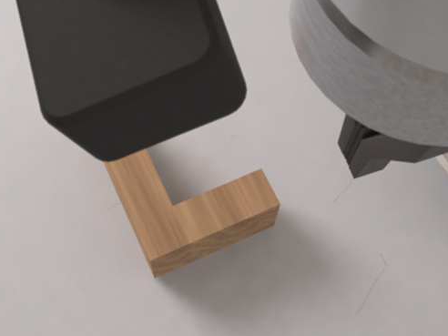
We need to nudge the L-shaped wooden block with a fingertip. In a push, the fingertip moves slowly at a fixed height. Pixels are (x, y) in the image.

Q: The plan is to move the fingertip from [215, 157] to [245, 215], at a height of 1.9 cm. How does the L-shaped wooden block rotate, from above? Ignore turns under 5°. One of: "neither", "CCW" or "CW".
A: CW
